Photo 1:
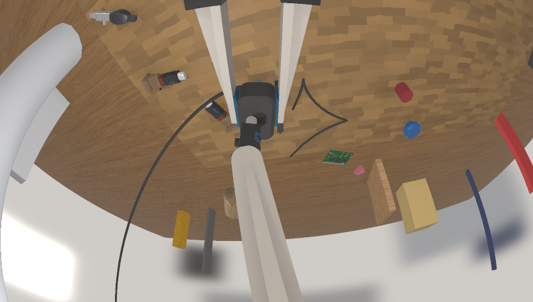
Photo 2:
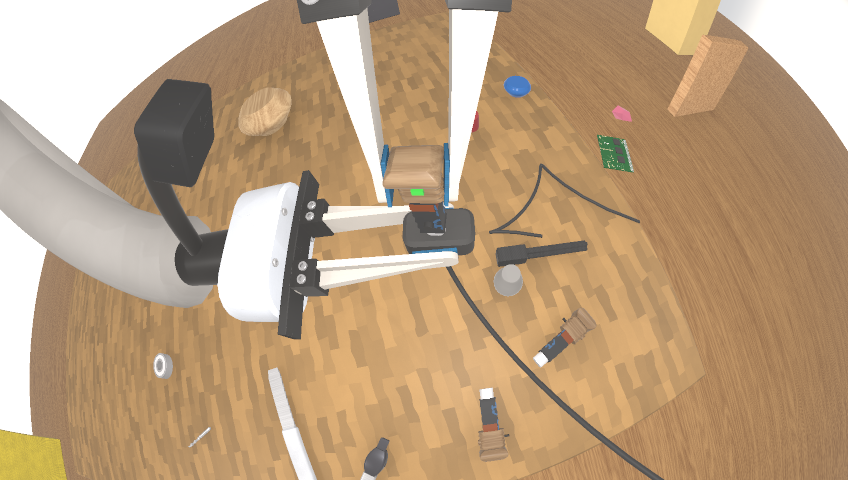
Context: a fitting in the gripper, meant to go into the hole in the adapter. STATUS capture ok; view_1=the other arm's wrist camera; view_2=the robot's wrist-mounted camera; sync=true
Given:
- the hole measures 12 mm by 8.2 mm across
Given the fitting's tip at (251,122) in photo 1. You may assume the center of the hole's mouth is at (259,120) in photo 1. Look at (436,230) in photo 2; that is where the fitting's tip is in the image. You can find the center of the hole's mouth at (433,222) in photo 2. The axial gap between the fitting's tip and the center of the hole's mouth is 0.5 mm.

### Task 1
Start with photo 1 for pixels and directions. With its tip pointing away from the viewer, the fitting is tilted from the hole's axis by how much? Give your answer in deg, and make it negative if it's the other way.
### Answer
+5
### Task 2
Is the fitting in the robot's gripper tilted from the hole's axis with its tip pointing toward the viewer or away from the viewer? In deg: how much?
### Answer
Away, 5°
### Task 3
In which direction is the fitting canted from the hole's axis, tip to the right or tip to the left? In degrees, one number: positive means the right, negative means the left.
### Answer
0
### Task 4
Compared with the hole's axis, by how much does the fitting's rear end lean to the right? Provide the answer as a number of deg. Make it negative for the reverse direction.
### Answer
0
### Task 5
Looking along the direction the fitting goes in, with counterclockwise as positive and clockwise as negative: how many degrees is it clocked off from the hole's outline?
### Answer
-8°
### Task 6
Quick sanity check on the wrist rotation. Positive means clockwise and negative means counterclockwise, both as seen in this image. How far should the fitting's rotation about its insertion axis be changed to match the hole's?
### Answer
-8°
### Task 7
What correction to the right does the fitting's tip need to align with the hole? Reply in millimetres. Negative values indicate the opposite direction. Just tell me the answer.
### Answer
+5.1
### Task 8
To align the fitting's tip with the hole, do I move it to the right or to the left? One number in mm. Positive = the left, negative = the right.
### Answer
-5.1
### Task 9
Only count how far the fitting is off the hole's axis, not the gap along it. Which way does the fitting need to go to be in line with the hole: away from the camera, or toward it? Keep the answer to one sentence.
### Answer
It needs to go toward the camera.
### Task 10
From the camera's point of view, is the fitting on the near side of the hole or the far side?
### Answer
The far side.
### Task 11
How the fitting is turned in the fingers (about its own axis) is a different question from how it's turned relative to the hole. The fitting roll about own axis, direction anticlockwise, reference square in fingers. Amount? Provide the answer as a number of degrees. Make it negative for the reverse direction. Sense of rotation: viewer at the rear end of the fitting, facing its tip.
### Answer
-8
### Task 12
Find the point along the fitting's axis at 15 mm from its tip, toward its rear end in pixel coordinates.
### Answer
(249,139)
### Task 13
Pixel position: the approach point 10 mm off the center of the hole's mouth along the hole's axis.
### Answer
(259,132)
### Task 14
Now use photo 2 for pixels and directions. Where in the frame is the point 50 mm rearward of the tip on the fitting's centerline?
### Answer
(416,173)
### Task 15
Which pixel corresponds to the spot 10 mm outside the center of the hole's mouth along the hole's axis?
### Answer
(431,212)
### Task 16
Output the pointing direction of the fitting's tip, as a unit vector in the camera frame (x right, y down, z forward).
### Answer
[0.18, 0.40, 0.90]
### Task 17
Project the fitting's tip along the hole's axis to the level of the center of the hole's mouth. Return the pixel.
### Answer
(436,230)
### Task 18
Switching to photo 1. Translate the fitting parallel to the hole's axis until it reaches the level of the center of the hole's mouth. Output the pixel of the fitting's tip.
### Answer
(251,121)
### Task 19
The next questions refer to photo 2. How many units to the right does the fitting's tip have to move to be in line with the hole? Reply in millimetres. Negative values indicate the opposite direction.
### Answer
-0.6
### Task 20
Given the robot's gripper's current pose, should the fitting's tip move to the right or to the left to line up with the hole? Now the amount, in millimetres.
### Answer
Left, 0.6 mm
